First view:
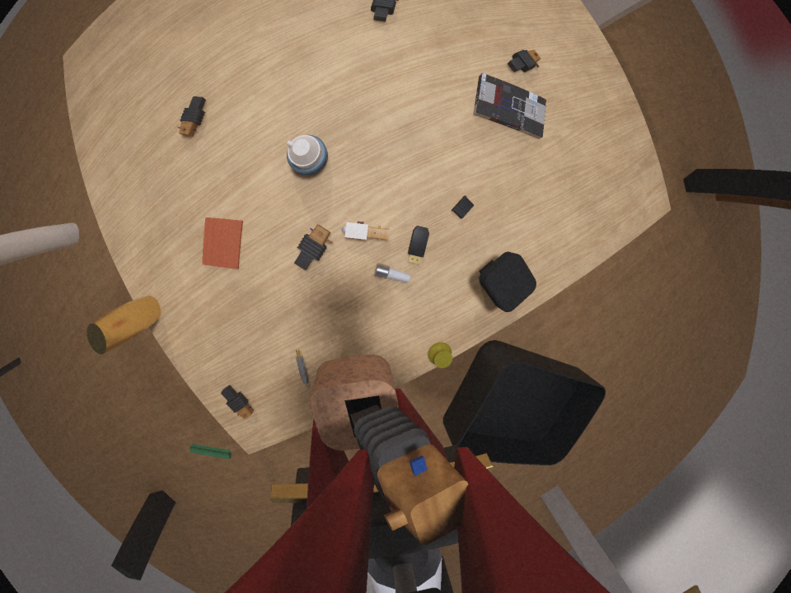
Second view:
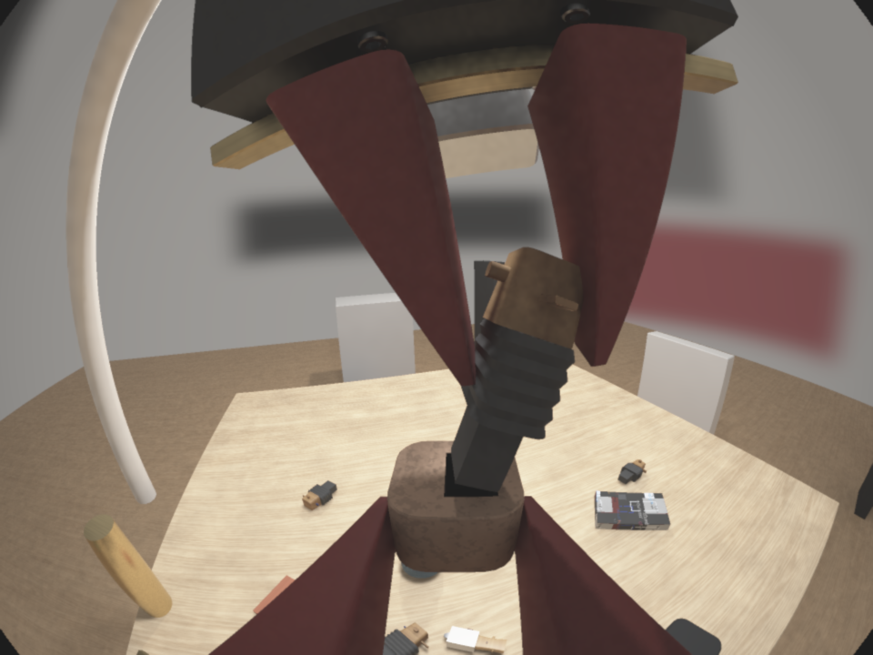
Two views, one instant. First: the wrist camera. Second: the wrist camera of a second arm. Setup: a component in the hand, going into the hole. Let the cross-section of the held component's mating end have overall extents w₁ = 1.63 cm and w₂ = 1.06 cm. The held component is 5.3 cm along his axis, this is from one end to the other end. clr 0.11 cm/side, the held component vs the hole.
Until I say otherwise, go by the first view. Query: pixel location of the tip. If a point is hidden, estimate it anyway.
(368, 426)
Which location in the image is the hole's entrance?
(366, 417)
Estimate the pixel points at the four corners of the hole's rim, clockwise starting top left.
(344, 400), (379, 395), (386, 432), (354, 437)
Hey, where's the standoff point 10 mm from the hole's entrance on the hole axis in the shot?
(367, 434)
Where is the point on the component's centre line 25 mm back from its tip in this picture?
(396, 460)
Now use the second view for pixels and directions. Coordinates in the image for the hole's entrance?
(470, 473)
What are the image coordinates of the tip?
(472, 470)
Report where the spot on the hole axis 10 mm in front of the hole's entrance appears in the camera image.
(470, 441)
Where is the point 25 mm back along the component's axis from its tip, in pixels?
(508, 378)
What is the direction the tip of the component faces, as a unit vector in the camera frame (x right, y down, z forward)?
[-0.30, 0.95, 0.10]
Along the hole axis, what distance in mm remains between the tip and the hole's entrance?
2.7 mm
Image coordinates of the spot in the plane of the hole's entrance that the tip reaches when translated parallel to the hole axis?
(471, 479)
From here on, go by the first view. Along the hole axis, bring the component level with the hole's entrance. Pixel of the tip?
(368, 422)
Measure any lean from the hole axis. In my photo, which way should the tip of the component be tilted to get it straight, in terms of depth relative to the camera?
Toward the camera
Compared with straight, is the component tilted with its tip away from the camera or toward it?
It's tilted with its tip away from the camera.
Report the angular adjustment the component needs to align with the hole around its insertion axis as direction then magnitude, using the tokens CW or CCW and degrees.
CW 3
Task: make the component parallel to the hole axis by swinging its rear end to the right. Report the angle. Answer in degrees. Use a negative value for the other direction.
-17
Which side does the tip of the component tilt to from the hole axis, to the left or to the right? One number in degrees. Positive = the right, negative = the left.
-17
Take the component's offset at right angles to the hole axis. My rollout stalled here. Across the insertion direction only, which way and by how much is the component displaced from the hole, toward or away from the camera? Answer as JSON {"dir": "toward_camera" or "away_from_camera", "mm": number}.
{"dir": "away_from_camera", "mm": 2.5}
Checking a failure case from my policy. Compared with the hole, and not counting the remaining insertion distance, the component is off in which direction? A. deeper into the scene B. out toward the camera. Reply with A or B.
A
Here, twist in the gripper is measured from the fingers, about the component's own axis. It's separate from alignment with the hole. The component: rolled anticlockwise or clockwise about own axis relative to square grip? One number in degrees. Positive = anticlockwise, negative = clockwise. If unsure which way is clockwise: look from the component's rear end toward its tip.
11
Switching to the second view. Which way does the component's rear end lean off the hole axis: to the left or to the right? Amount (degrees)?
Right, 18 degrees
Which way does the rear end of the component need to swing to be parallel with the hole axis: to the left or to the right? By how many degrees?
Left, 18 degrees
